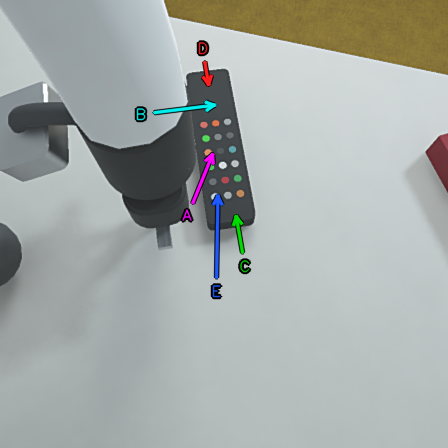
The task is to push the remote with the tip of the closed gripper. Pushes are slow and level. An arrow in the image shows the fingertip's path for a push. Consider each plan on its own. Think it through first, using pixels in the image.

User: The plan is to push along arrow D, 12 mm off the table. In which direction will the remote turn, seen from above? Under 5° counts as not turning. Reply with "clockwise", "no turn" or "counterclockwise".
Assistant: Center of mass: (218, 145)
Path: (204, 62) to (208, 84)
The line of the push goes through the center of mass.
That leaves almost no lever to turn it.
Answer: no turn

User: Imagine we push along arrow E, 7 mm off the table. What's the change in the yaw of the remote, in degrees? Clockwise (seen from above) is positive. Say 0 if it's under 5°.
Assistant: Center of mass: (218, 145)
Path: (216, 277) to (217, 196)
The line of the push goes through the center of mass.
That leaves almost no lever to turn it.
Answer: 0
